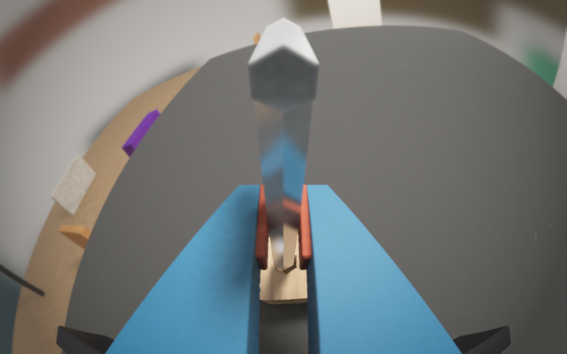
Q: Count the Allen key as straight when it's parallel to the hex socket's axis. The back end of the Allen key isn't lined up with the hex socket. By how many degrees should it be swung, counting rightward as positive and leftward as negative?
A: -13°
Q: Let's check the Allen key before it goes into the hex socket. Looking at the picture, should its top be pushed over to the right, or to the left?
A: Left
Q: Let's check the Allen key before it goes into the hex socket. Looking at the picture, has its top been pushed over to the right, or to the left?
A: Right
